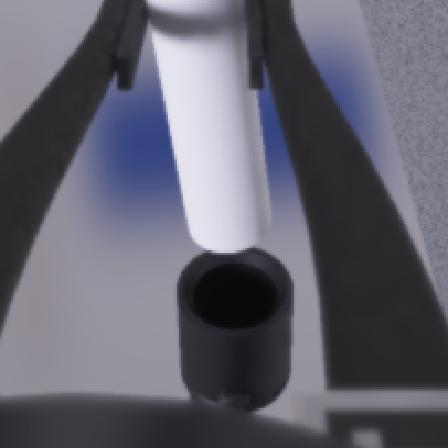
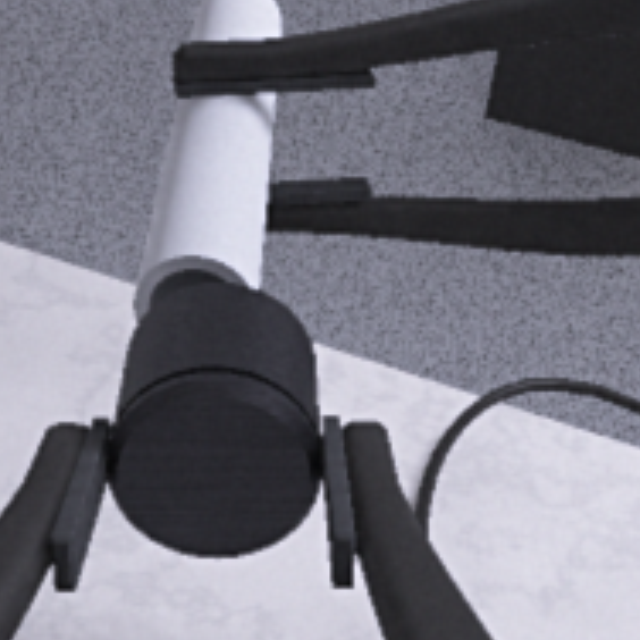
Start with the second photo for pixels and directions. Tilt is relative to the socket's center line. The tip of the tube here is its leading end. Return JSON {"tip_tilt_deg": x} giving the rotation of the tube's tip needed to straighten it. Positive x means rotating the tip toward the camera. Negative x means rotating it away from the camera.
{"tip_tilt_deg": 6}
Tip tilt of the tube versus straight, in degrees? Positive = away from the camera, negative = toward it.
+6°
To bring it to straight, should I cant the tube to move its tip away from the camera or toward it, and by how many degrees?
Tip toward the camera, 6°
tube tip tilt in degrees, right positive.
-2
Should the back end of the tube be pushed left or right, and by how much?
Left, 2°
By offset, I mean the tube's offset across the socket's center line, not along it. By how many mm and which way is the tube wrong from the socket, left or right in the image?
4.3 mm left
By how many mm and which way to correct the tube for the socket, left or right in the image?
4.3 mm right
